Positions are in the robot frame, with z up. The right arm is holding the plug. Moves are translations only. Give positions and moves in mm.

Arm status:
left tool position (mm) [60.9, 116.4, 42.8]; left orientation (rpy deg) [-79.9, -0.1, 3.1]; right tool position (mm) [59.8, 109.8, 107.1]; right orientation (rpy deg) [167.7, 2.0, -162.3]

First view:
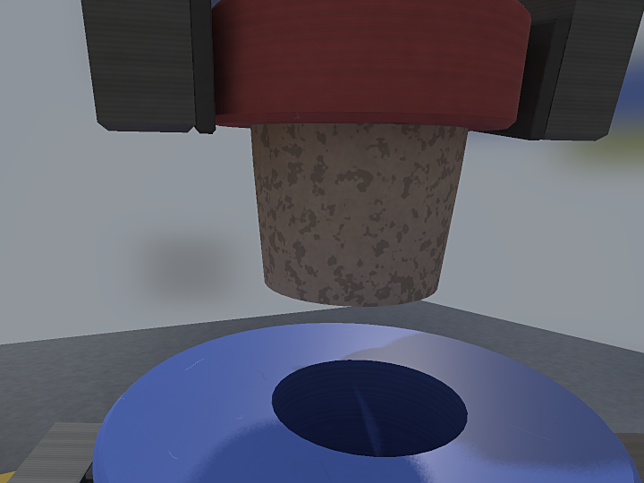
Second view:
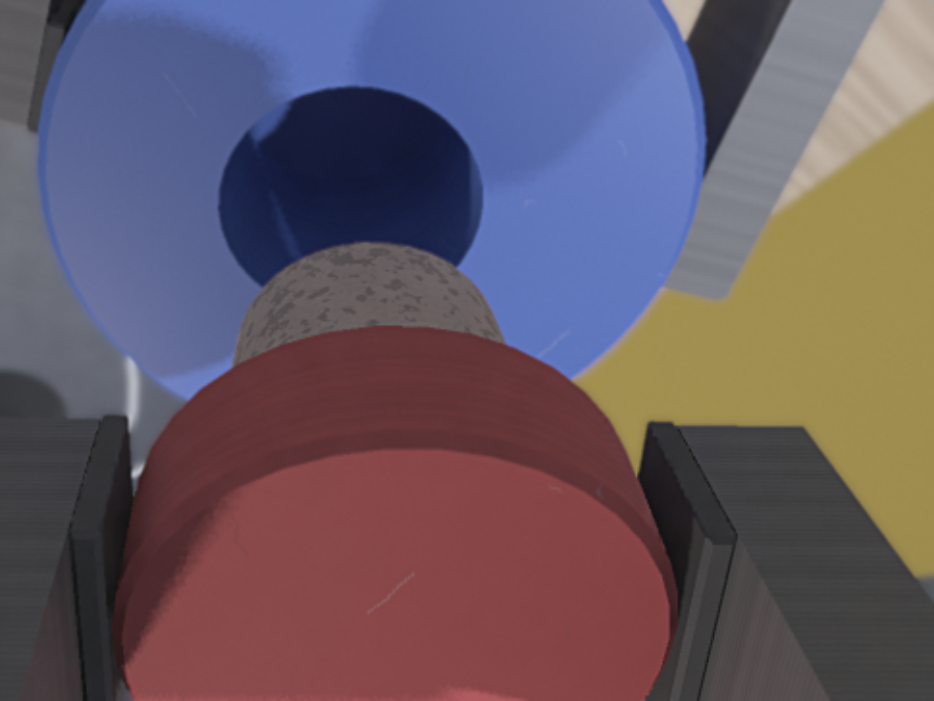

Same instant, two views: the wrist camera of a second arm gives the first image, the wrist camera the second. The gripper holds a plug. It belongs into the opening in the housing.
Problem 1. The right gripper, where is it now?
[59.8, 109.8, 107.1]
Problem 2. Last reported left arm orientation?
[-79.9, -0.1, 3.1]
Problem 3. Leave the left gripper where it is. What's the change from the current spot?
[0.0, 0.0, 0.0]
